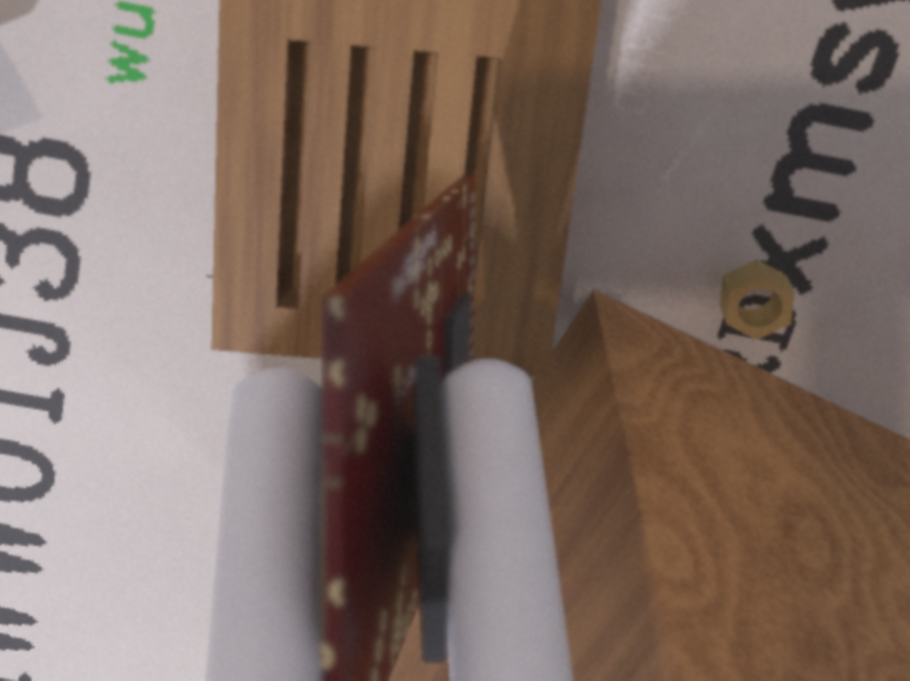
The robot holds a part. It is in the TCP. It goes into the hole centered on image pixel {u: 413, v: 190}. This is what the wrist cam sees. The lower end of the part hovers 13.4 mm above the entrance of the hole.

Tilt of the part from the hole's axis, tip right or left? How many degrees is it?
right, 10°

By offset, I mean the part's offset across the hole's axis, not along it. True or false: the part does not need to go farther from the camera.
True

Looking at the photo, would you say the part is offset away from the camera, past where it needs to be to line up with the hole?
Yes

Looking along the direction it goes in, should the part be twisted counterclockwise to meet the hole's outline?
No.

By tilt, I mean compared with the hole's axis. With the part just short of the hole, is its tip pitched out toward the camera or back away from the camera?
Back away from the camera

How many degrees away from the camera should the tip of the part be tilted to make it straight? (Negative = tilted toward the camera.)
-17°

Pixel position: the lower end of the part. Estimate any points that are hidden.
[467, 323]

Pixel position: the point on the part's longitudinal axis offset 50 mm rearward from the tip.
[377, 475]

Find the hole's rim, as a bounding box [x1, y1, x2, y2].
[390, 49, 438, 318]

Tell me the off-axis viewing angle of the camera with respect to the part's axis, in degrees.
18°

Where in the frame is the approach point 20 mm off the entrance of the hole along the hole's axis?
[408, 264]

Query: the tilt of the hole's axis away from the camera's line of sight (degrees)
26°

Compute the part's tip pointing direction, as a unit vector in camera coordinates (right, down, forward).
[0.18, -0.06, 0.98]

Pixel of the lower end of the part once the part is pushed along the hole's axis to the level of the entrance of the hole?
[466, 270]
